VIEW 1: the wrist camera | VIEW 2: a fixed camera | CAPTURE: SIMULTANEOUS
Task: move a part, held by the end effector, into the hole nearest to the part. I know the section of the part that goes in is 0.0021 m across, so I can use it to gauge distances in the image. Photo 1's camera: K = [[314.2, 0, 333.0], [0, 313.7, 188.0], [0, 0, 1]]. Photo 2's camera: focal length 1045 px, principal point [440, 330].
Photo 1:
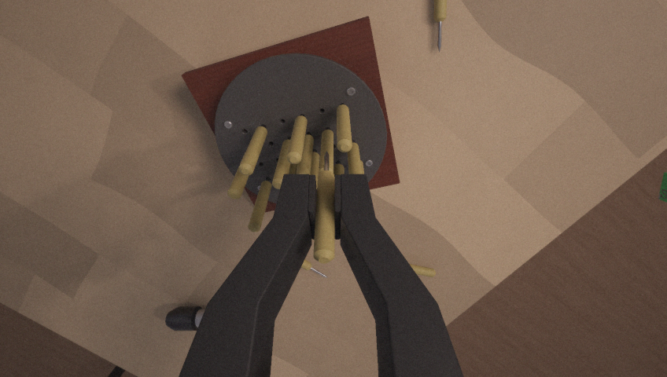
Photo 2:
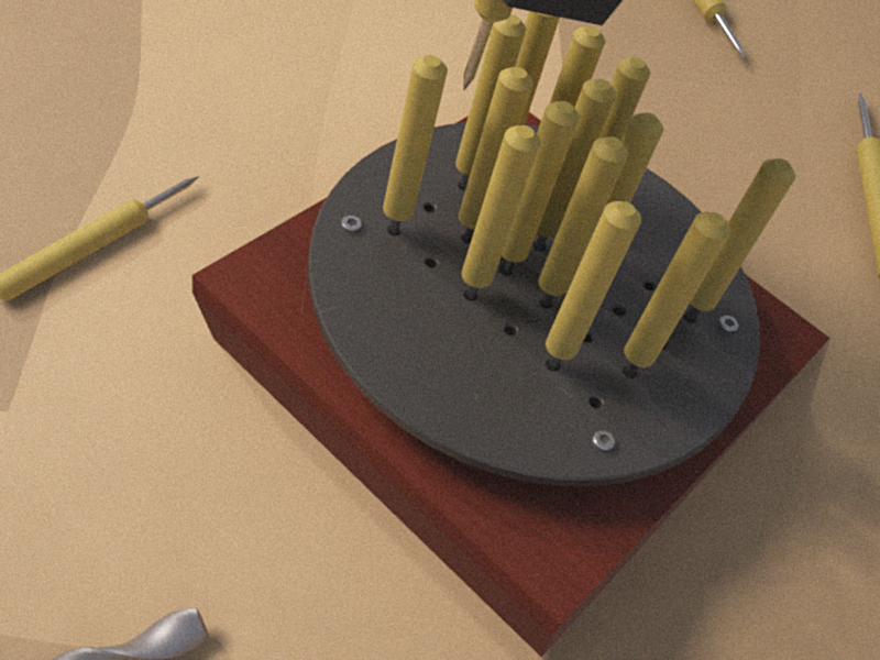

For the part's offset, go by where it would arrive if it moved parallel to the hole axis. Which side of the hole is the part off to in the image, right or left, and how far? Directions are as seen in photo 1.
Right, 3.4 mm
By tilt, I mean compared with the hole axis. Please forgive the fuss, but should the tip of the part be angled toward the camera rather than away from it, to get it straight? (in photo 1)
No
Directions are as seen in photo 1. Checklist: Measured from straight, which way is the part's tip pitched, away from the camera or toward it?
The tip is pitched 5° toward the camera.
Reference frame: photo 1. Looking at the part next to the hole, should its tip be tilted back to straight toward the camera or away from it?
Its tip should be tilted back away from the camera.
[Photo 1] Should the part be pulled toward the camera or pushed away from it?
pushed
